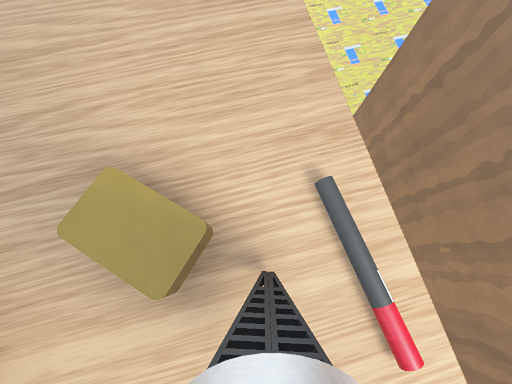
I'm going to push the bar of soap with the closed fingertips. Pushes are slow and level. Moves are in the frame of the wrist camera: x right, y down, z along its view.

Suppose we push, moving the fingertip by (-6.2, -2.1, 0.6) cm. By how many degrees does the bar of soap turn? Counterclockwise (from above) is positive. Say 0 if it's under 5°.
0

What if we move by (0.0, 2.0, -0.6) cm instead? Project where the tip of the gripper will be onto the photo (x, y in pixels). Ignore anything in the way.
(267, 307)

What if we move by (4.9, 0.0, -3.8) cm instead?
(357, 299)
